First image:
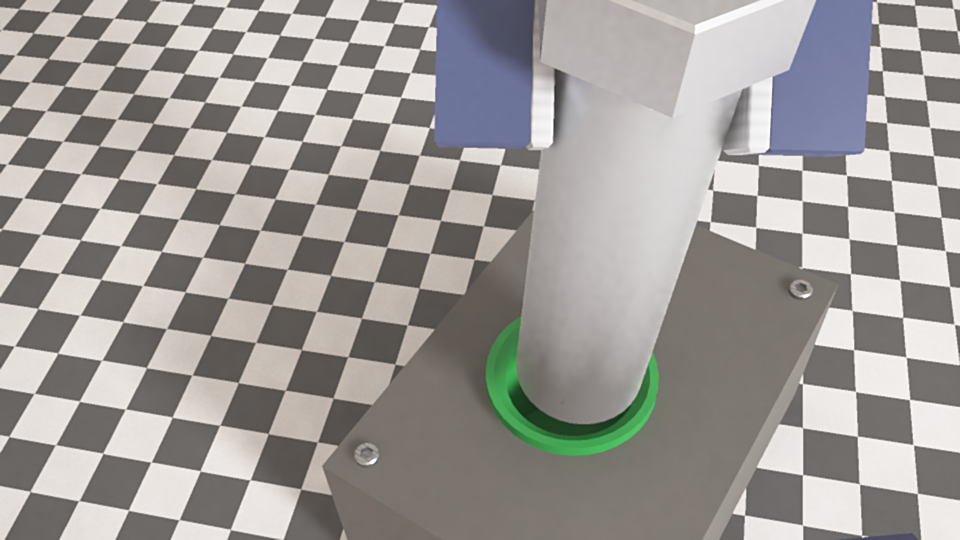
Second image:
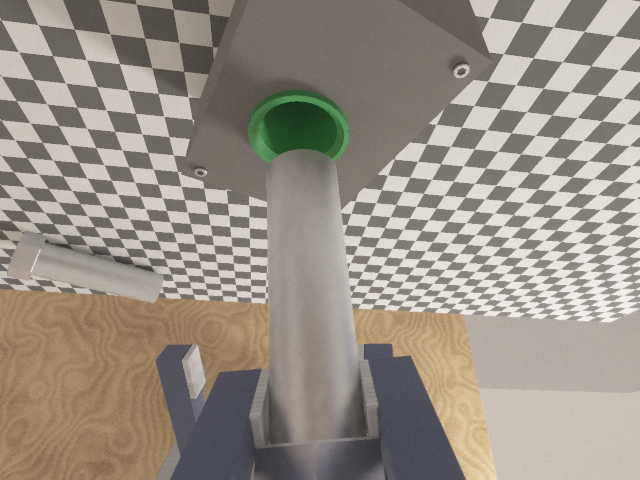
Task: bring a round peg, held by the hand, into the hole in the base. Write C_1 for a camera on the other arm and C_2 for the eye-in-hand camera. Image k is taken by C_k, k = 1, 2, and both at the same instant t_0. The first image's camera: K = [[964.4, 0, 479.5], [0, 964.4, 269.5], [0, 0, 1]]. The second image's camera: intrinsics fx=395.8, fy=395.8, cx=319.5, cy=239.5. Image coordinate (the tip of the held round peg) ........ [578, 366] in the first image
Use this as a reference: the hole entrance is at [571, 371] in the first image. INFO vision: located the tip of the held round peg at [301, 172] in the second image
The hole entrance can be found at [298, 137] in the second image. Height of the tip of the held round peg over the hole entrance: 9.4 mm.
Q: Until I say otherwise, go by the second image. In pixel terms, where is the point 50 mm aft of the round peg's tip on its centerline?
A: [312, 338]

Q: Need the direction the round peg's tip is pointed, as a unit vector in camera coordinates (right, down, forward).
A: [-0.07, -0.88, 0.47]

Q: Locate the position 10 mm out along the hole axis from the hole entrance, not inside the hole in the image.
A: [297, 162]

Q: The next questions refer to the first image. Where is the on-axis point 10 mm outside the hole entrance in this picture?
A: [573, 339]

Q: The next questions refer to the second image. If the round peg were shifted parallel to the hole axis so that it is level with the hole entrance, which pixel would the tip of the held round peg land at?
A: [302, 150]

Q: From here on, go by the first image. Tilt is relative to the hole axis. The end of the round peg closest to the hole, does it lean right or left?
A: It leans left.

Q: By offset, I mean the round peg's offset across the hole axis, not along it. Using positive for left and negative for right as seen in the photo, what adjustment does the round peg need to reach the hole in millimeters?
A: +1.2 mm

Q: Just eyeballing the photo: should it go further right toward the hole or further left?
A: It should go further left.

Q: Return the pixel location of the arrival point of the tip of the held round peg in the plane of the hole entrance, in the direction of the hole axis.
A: [576, 397]

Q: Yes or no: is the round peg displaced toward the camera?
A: Yes

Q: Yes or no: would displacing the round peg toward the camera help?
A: No

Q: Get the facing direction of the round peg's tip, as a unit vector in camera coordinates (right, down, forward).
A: [-0.03, 0.58, 0.81]
